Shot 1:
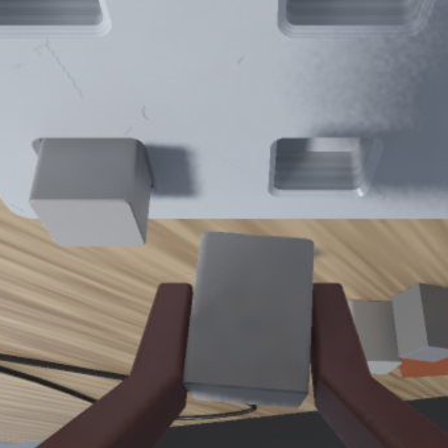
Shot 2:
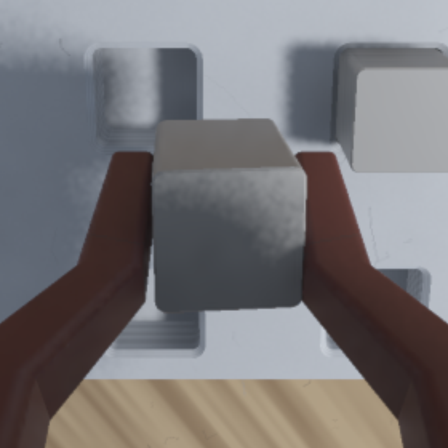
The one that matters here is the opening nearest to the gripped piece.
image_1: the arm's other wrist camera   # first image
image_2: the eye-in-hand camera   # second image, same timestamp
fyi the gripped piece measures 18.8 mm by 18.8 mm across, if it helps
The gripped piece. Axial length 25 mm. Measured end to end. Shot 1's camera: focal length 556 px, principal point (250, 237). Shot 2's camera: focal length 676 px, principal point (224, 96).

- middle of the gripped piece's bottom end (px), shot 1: (257, 254)
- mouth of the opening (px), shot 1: (322, 170)
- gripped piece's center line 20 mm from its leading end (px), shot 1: (248, 368)
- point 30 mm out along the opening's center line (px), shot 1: (332, 308)
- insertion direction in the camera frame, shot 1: [0.00, -0.89, 0.46]
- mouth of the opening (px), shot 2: (144, 100)
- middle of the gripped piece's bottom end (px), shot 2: (216, 176)
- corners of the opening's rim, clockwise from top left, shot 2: (90, 49), (196, 49), (197, 148), (95, 148)
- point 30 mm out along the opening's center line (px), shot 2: (121, 159)
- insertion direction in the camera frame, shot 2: [0.00, -0.28, 0.96]
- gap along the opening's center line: 22.1 mm
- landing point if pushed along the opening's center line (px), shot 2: (217, 130)
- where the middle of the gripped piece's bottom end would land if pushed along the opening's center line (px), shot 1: (256, 152)
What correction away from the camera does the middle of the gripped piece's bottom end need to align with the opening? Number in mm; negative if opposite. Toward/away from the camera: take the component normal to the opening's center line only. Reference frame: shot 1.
7.2
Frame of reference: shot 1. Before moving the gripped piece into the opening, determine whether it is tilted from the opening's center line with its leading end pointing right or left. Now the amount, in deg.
right, 5°
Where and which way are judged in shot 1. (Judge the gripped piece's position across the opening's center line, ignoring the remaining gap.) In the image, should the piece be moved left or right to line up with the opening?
Right
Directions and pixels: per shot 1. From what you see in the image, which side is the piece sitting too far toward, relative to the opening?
The left
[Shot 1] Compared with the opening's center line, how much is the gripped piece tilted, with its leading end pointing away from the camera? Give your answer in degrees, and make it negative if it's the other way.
-4
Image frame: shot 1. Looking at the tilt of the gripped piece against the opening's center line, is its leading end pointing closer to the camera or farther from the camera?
closer
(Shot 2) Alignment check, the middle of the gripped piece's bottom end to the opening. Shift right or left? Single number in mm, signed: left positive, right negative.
14.6
